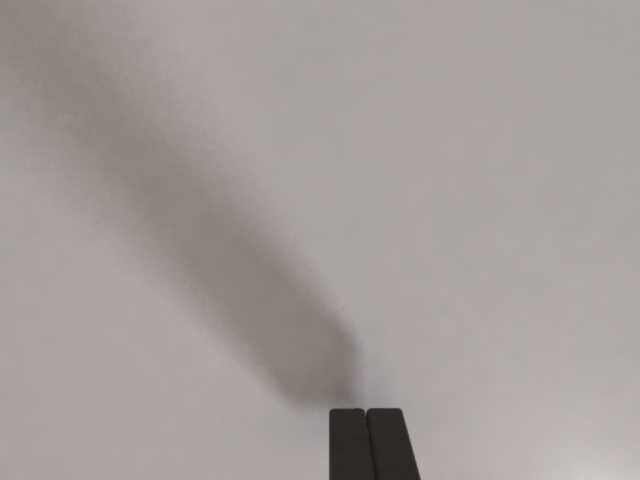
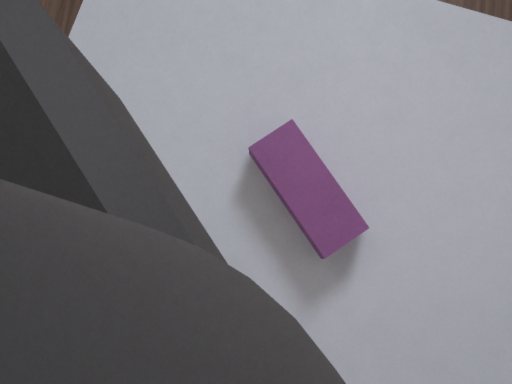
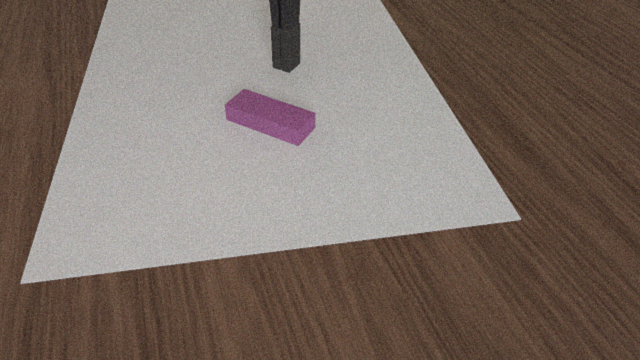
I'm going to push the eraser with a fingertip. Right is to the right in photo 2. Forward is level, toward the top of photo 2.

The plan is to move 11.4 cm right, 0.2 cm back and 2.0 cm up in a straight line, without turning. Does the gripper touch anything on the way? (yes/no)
no
